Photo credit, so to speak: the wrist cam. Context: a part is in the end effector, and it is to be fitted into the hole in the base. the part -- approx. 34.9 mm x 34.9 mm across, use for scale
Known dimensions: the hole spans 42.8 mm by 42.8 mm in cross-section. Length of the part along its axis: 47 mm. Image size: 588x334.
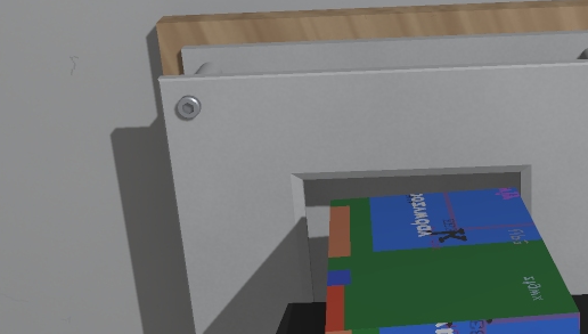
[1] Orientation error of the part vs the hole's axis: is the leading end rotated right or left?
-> left
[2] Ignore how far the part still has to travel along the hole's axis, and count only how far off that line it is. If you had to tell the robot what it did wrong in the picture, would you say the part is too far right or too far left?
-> I'd say it's too far right.
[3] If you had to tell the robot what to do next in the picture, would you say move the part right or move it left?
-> I'd say move it left.
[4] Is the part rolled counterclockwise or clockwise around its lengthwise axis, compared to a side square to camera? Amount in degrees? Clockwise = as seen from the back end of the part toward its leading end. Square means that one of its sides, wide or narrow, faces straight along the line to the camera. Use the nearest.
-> clockwise, 8 degrees
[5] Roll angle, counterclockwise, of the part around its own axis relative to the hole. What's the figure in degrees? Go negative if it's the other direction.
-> 0
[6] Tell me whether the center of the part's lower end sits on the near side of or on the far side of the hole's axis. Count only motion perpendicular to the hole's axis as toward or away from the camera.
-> near side
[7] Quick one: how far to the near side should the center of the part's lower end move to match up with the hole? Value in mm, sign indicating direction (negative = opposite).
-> -4.4
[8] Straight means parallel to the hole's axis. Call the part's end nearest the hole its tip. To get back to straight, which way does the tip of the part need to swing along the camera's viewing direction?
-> Toward the camera
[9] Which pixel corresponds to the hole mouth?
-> (415, 273)
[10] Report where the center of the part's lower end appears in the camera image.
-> (427, 279)
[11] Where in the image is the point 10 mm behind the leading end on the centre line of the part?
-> (432, 304)
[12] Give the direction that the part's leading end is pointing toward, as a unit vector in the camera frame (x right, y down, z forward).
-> [-0.07, -0.22, 0.97]
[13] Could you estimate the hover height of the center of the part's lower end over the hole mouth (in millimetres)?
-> 8.7 mm
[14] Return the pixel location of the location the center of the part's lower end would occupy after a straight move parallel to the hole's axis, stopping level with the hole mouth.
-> (427, 254)
